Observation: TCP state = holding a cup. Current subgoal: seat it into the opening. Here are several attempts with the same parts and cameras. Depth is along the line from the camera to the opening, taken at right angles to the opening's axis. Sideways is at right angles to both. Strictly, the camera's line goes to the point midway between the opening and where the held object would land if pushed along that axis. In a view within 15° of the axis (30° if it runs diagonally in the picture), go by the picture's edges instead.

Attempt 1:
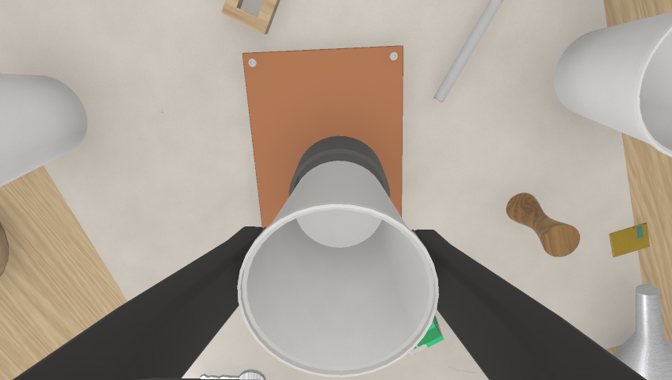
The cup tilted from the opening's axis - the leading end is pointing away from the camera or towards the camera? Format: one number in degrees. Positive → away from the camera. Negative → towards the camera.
0
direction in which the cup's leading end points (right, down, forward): [0.01, -0.32, 0.95]

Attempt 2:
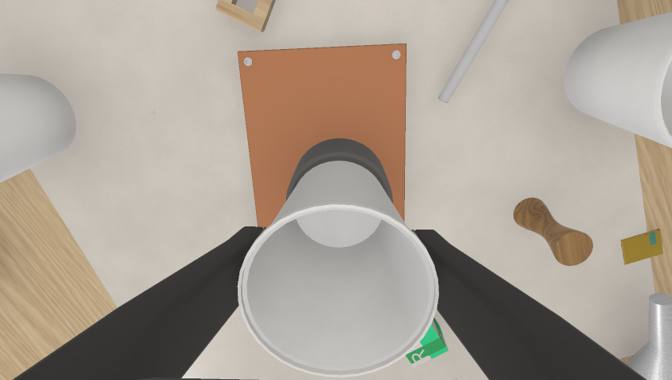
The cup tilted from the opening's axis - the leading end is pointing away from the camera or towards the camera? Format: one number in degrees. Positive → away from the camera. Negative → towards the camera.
0
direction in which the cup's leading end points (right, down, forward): [0.01, -0.32, 0.95]

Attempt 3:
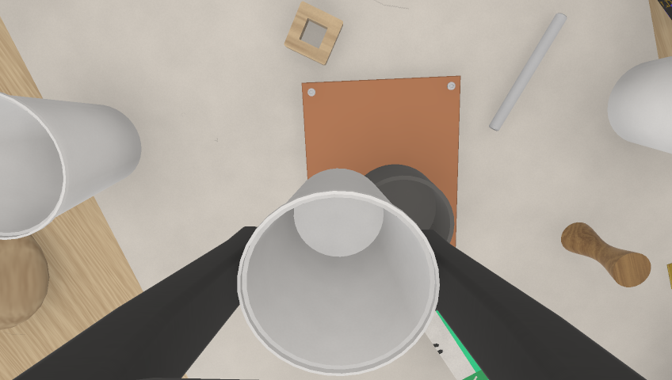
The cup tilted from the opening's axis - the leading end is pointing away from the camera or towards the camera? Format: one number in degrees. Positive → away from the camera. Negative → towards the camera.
0
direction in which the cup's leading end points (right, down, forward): [0.01, -0.23, 0.97]

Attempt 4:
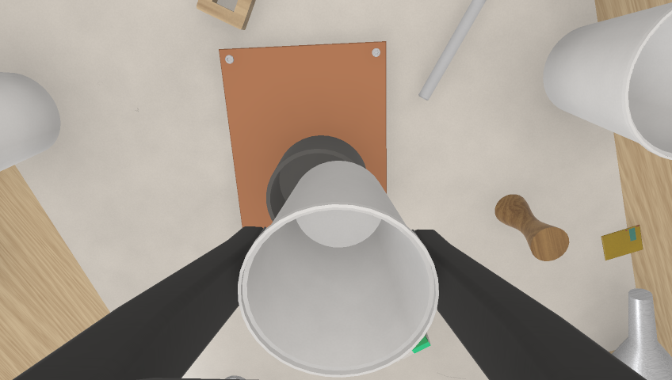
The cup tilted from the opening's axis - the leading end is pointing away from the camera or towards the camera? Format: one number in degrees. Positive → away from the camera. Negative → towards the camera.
0
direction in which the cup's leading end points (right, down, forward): [0.01, -0.32, 0.95]

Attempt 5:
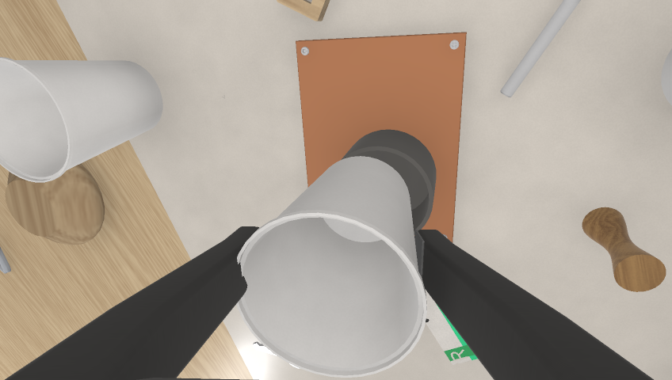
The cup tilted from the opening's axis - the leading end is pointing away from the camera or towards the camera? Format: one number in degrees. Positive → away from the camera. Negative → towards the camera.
1
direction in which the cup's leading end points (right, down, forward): [0.21, -0.38, 0.90]
